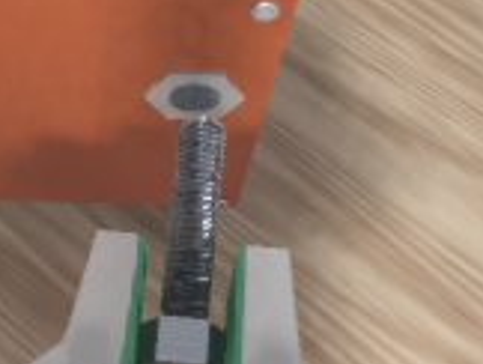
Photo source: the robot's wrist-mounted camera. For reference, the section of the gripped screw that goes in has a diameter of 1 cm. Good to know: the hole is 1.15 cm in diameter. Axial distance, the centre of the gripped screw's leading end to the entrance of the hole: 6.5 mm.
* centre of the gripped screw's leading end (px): [202, 129]
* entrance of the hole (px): [194, 98]
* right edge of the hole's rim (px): [221, 98]
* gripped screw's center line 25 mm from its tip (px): [192, 235]
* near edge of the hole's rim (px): [194, 84]
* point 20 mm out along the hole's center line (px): [193, 185]
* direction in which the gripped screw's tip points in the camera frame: [0.10, -0.93, 0.37]
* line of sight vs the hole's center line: 60 degrees
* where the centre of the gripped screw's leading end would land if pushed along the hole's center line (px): [202, 101]
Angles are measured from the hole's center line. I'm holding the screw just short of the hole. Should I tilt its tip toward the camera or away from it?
Toward the camera.
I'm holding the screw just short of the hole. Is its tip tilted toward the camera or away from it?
Away from the camera.
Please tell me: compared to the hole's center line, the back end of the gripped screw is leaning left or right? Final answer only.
left
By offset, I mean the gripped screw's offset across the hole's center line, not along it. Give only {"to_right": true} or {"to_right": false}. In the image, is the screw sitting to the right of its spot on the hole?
{"to_right": true}
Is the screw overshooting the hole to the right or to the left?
right
